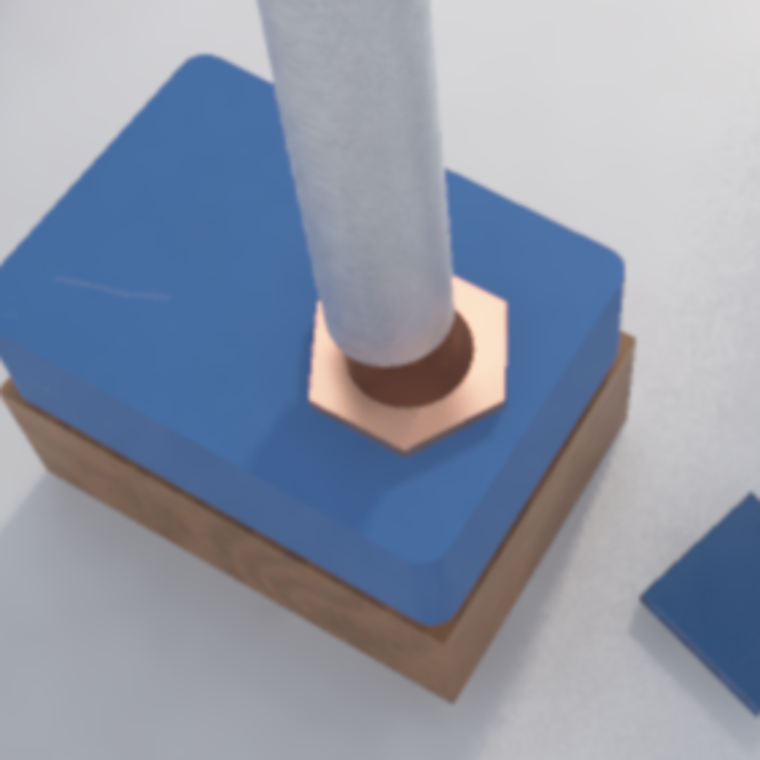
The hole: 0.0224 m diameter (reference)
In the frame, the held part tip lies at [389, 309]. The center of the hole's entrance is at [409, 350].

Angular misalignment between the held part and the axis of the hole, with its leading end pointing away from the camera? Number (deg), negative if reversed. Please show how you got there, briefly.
If it were straight, the held part would be seen about 30° from end-on
It's seen about 32° from end-on
Its back end leans 32 - 30 = 2° away from the camera, so its leading end points towards the camera
Answer: -2
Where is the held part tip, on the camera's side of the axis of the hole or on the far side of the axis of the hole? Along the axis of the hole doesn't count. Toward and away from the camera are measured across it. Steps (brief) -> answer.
Leading end at [389, 309], hole at [409, 350]
Gap along the axis ≈ 8.2 mm
Pushed straight in, it lands at [393, 332]
Its miss has a component of 19.5 px away from the camera
Scale that way ≈ 5.09 px/mm
Offset = 19.5 / 5.09 = 3.8 mm
Answer: far side
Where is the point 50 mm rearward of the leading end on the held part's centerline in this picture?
[362, 123]
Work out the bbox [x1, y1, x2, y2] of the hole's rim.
[344, 294, 474, 408]
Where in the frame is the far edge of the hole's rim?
[401, 294]
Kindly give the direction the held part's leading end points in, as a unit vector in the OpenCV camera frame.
[-0.04, 0.56, 0.83]
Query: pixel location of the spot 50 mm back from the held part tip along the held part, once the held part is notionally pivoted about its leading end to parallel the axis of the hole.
[361, 133]
